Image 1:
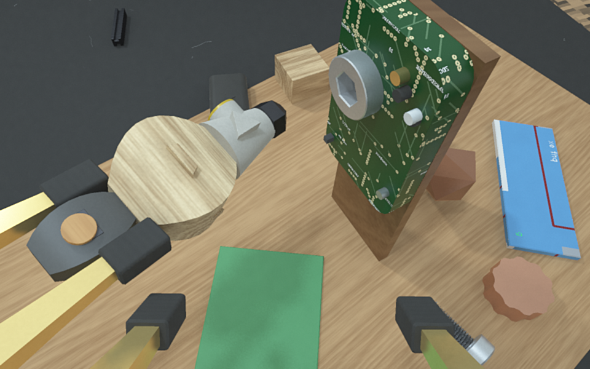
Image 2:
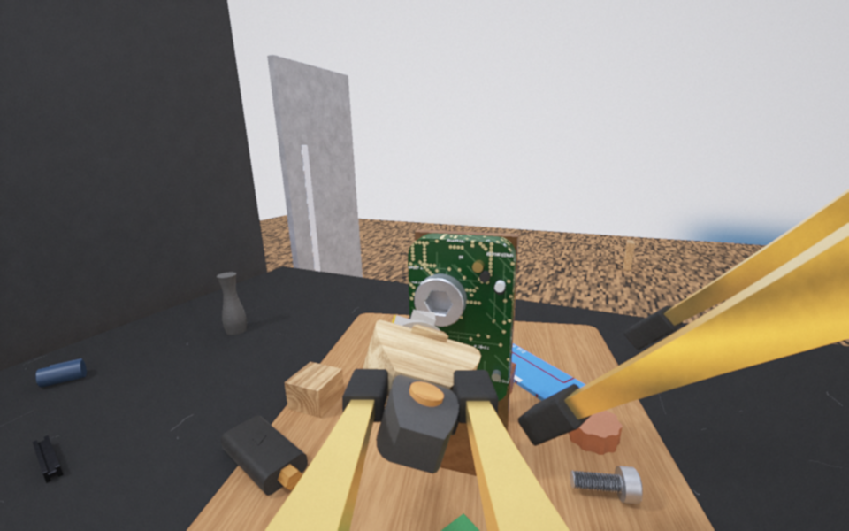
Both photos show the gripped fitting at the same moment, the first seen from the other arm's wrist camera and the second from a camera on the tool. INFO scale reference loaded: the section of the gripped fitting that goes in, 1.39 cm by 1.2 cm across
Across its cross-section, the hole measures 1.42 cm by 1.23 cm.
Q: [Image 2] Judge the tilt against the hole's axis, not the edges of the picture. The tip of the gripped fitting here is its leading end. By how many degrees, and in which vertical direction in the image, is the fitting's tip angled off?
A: 9° down
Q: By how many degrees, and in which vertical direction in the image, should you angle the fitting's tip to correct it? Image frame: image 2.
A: 9° up
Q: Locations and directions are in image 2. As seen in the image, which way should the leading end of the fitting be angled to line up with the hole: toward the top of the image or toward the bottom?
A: top
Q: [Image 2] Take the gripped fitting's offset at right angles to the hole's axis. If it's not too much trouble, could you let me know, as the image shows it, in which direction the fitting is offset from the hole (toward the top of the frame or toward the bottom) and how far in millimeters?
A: Toward the top of the frame, 2 mm
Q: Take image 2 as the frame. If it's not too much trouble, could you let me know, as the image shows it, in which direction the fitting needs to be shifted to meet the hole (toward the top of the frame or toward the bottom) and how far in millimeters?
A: Toward the bottom of the frame, 2 mm
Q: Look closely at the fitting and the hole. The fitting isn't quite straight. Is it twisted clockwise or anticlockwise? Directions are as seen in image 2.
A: clockwise
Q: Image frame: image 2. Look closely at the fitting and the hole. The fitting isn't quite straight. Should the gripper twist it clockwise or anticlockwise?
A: anticlockwise
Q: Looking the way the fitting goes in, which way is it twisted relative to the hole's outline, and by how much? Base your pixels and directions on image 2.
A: Clockwise, 17°
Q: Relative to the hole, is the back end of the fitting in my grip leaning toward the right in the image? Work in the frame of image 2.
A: Yes
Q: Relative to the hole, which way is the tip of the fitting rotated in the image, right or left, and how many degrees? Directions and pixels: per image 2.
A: Left, 18 degrees
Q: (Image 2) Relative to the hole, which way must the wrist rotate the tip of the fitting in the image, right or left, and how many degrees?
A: Right, 18 degrees
